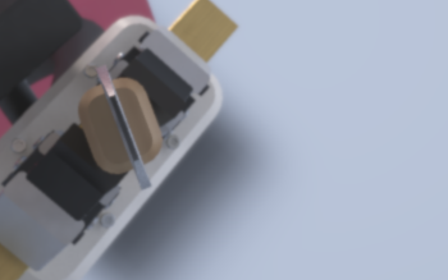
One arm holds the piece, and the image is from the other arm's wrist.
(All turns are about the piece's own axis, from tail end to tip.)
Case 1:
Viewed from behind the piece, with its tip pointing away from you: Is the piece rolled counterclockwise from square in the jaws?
Yes
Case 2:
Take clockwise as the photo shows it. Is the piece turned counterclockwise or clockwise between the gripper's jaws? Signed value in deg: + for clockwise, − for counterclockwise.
28
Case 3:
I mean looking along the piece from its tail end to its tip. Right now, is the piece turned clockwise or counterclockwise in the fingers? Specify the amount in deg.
28 deg counterclockwise
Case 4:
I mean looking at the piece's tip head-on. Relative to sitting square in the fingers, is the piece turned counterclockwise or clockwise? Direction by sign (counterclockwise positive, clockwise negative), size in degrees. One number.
-28
